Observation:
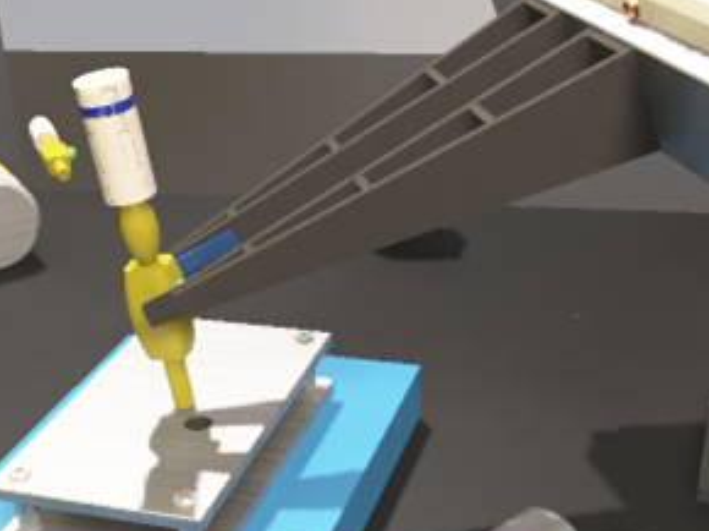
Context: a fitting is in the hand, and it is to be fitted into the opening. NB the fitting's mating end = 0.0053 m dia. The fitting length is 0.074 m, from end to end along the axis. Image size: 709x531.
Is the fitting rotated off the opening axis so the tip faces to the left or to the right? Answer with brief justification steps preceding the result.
Tip at (185,403)
50 mm back along its center line: (131,196)
If it were straight, that would be at (162,190)
The difference has a component of 31.4 px to the left
At about 4.84 px/mm, that's 31.4 / 4.84 = 6.5 mm
Its upper end leans asin(6.5 / 50) = 7° that way, so its tip points to the right
So: right
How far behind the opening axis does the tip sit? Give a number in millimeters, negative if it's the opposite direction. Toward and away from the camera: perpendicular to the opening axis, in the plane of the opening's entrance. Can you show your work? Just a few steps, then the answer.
Tip at (185,403), opening at (198,423)
Gap along the axis ≈ 0.5 mm
Pushed straight in, it lands at (185,405)
Its miss has a component of 19.3 px away from the viewer
Scale that way ≈ 2.11 px/mm
Offset = 19.3 / 2.11 = 9.1 mm
So: 9.1
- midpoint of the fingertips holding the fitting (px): (142,300)
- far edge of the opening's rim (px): (197,416)
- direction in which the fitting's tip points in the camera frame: [0.18, 0.81, 0.56]
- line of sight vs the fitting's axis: 62°
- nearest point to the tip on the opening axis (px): (198,421)
